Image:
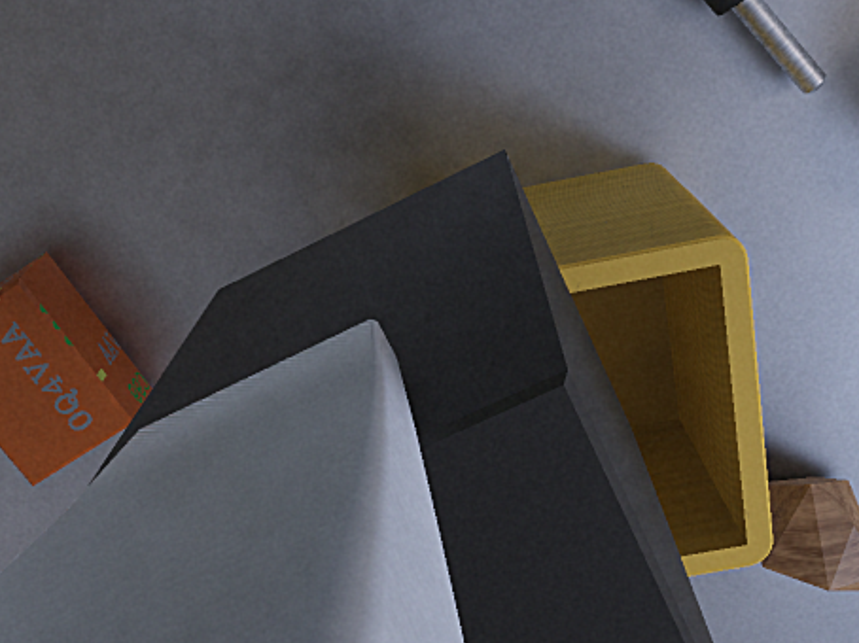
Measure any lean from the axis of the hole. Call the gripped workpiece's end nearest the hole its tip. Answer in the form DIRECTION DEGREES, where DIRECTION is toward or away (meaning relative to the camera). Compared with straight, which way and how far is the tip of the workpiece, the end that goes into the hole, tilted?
away 1.6

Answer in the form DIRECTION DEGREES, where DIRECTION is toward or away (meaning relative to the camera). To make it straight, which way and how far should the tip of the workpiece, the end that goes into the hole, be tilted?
toward 1.6

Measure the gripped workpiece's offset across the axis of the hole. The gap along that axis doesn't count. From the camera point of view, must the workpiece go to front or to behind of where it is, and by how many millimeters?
To behind, 16 mm

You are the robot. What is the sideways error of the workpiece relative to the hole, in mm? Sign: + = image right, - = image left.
-17 mm

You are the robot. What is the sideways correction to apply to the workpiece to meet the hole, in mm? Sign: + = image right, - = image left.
+17 mm

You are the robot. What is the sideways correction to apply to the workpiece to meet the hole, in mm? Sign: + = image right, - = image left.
+17 mm

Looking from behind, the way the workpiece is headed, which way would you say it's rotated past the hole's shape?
Counterclockwise.
